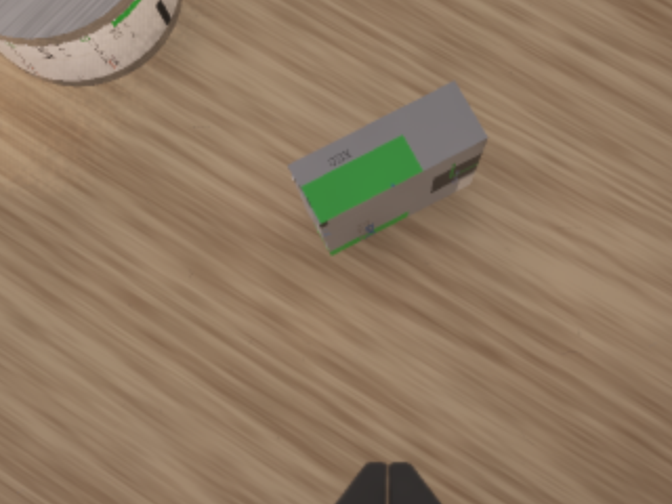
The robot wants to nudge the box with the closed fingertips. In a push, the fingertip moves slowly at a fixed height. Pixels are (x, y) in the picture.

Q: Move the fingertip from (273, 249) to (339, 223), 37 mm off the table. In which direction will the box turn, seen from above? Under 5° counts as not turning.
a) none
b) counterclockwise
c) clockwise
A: b
